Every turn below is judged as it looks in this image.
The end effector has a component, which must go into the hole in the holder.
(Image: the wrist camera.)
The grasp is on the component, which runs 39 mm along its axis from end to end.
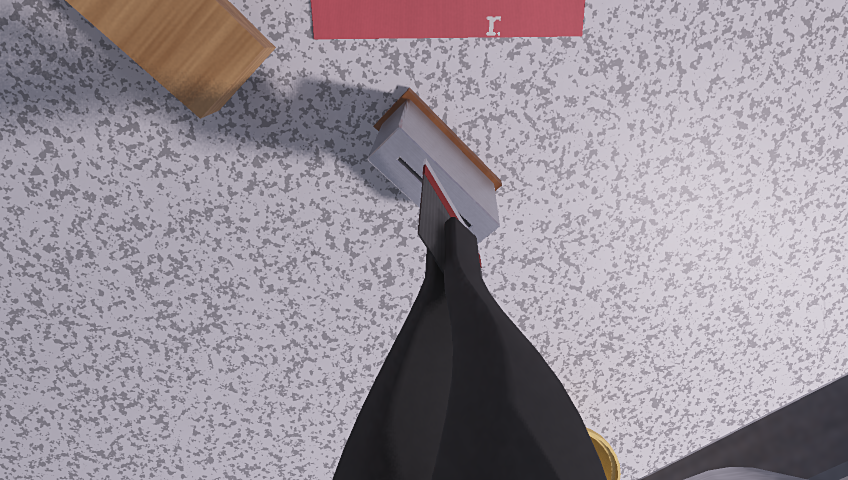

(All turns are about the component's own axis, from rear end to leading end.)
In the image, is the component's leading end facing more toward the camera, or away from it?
Away
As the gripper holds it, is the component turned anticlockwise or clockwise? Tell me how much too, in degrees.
Clockwise, 15°
